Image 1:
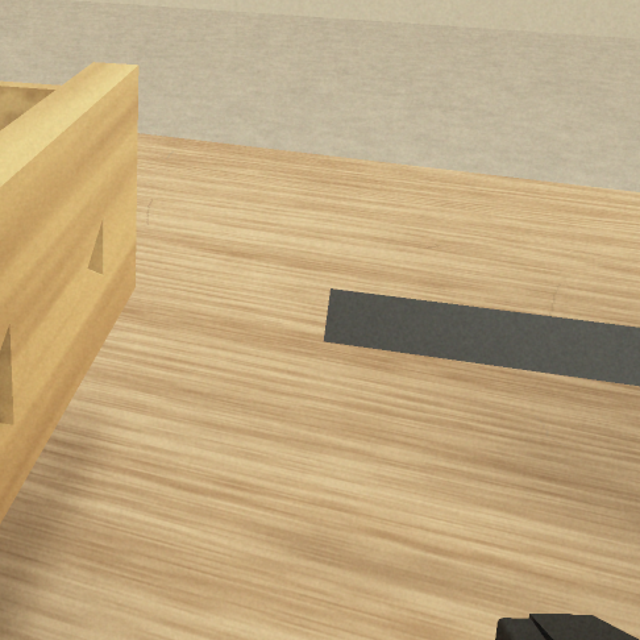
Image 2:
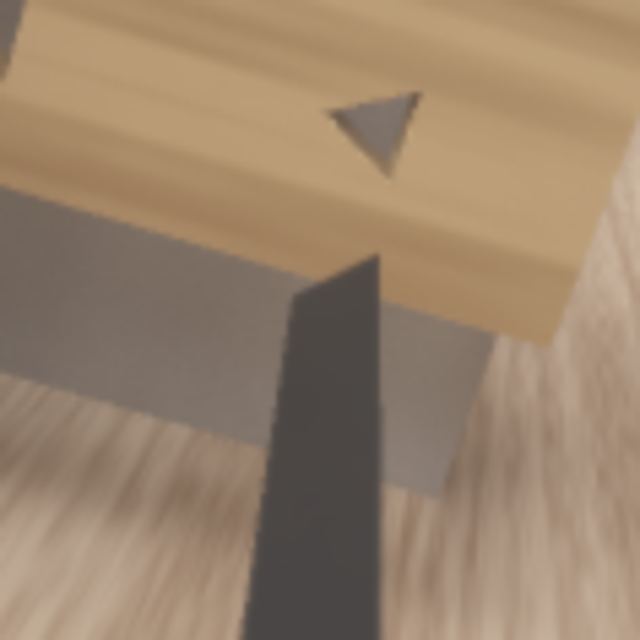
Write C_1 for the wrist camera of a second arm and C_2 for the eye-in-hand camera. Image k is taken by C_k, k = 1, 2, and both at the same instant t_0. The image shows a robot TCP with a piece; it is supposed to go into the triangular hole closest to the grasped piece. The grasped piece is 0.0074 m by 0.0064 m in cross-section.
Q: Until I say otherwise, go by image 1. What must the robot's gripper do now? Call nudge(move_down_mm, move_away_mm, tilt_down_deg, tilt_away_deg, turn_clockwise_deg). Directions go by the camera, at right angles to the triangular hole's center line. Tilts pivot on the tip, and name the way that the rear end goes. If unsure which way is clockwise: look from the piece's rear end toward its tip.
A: nudge(-5.3, -0.9, -1, 1, 16)
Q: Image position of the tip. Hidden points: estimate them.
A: [326, 319]
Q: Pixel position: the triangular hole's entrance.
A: [98, 253]
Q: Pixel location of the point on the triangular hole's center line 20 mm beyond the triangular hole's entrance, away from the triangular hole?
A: [240, 269]
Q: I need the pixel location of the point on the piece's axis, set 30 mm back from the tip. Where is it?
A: [571, 352]
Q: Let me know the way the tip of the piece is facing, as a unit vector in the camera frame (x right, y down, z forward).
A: [-0.96, -0.11, 0.26]
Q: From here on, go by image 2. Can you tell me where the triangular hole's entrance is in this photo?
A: [379, 129]
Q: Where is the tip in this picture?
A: [349, 298]
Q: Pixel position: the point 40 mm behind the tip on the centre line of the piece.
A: [335, 582]
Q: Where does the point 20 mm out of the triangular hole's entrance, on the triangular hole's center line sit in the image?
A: [385, 192]
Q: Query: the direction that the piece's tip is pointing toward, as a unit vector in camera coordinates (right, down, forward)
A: [0.03, -0.26, 0.97]
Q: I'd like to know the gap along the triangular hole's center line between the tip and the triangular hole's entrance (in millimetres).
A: 32.1 mm
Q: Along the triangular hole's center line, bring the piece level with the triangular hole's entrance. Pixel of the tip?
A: [346, 176]
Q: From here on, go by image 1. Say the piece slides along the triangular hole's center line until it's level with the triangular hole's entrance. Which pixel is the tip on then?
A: [95, 291]
